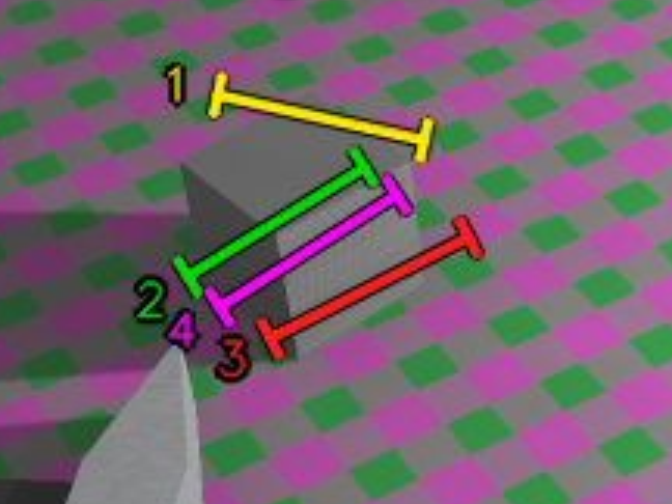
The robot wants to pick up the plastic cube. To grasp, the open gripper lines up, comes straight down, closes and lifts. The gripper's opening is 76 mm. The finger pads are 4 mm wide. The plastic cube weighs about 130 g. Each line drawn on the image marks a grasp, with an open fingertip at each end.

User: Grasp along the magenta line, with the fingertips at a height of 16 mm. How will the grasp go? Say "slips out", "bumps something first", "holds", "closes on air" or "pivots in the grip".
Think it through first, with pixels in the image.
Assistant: Open fingertips: (219, 307) and (396, 194)
Way in: clear.
The fingers overlap it by 36 mm from their tips.
Width at the pads: 52 mm
Once gripped, the pads press on it head-on.
Weight: about 130 g
Center of mass: (304, 223), 1 mm horizontally from the middle of where it's gripped
The pads can hold that.
Answer: holds
